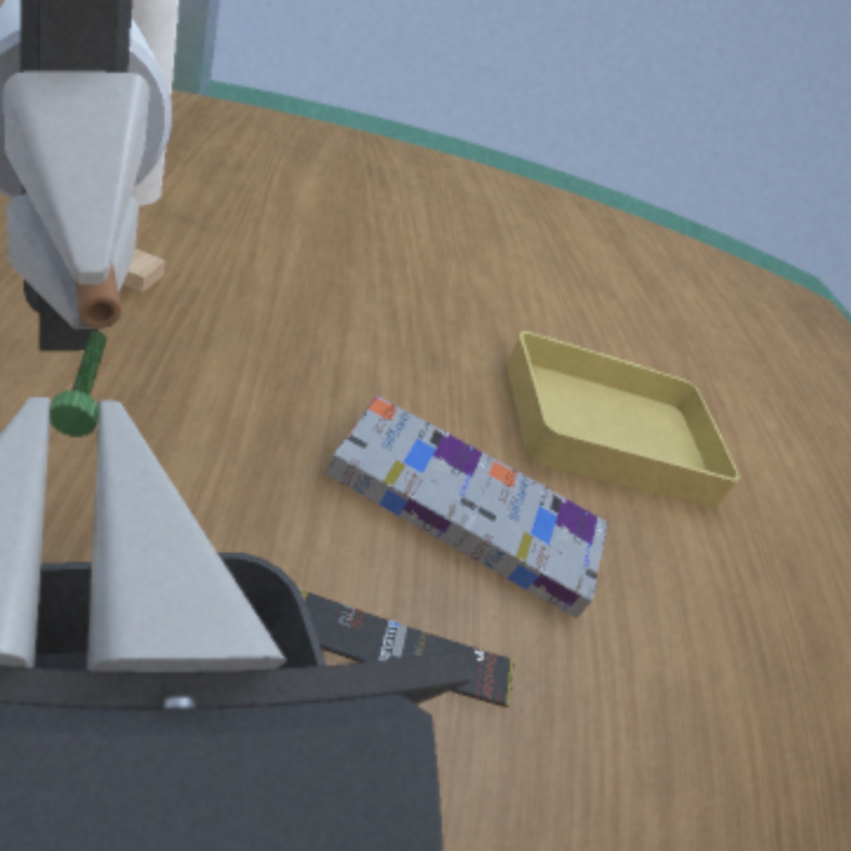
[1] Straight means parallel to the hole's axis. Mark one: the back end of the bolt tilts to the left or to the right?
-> left
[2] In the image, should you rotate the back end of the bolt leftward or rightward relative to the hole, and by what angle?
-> Rightward, 16.9°
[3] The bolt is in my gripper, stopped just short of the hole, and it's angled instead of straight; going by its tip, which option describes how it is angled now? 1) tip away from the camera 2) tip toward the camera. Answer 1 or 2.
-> 1
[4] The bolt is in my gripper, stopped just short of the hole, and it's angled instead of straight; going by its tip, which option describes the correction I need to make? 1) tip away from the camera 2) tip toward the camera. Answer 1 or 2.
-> 2
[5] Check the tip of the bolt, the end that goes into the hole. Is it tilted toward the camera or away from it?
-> Away from it
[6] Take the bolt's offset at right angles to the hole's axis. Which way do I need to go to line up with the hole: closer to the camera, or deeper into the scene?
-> Closer to the camera.
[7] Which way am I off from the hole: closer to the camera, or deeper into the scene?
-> Deeper into the scene.
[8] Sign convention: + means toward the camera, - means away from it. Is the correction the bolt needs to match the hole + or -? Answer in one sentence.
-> The correction is +.
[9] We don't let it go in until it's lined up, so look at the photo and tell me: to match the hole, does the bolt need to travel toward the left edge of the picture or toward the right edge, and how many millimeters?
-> Toward the right edge, 1.1 mm
